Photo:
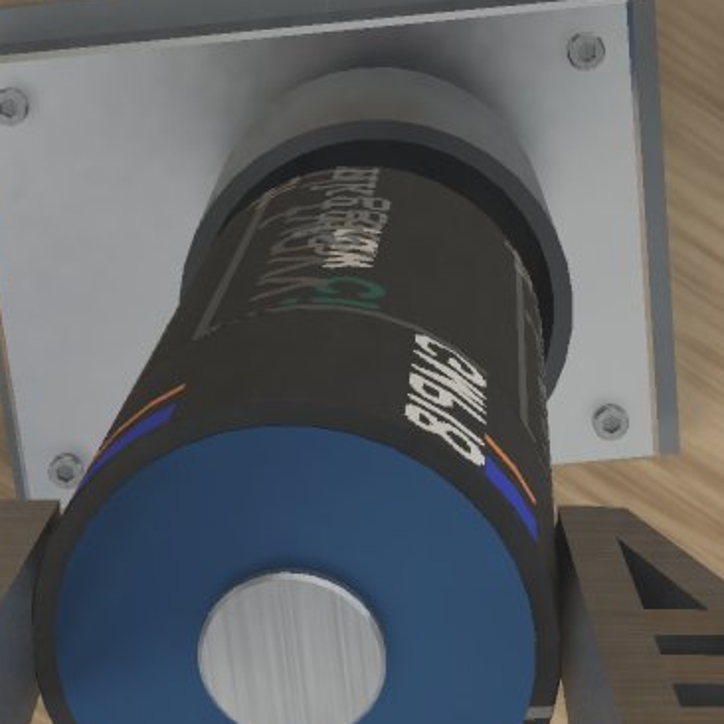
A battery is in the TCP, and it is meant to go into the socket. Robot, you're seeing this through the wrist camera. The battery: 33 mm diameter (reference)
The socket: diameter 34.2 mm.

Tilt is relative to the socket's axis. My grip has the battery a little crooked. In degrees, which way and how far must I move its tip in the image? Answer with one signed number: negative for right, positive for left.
3.2°
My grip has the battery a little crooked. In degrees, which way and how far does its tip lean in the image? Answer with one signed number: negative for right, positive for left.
-3.2°
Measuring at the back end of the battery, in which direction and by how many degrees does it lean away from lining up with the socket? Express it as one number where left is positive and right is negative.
+3.2°
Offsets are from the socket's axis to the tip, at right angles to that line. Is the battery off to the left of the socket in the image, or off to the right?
It's off to the left.
